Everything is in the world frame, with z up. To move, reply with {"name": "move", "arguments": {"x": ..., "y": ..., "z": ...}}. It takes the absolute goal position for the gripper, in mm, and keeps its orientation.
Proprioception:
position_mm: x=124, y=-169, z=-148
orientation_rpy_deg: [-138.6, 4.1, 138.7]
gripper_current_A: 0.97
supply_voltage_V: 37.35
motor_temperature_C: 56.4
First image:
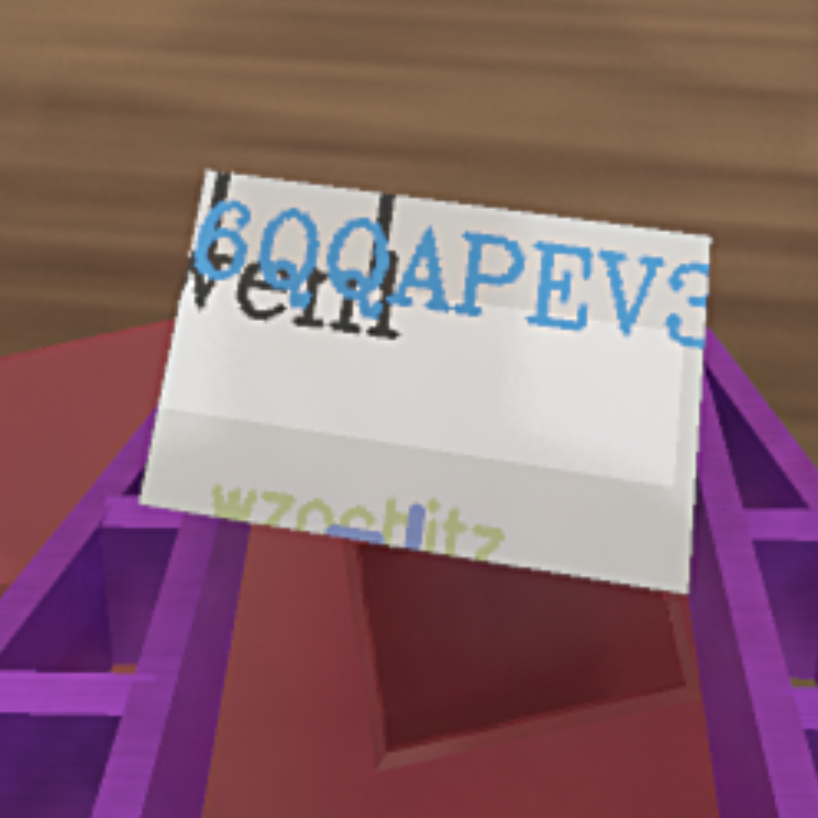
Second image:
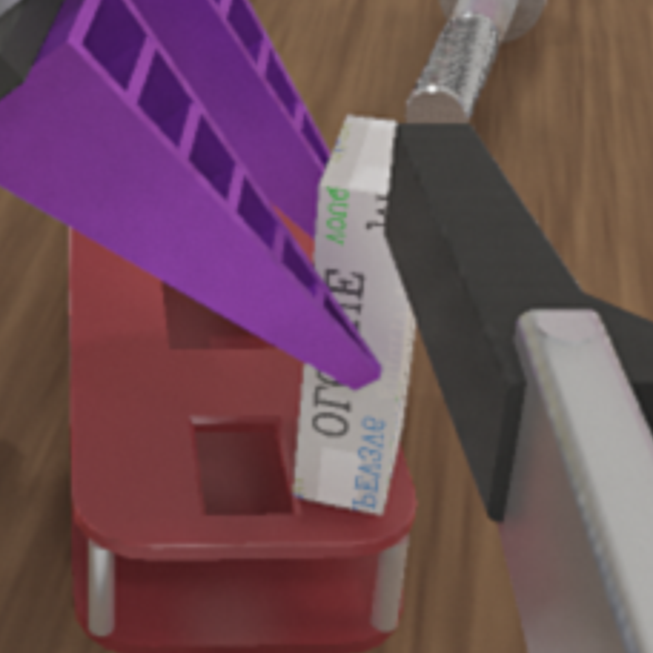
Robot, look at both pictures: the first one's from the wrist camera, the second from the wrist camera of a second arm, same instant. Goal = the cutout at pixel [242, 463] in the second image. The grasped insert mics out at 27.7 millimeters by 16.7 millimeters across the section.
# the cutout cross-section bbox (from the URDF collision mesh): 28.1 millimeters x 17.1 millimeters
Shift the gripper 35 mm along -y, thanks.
{"name": "move", "arguments": {"x": 124, "y": -204, "z": -148}}
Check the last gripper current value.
0.97 A
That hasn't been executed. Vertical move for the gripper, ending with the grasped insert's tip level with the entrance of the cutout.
{"name": "move", "arguments": {"x": 124, "y": -169, "z": -151}}
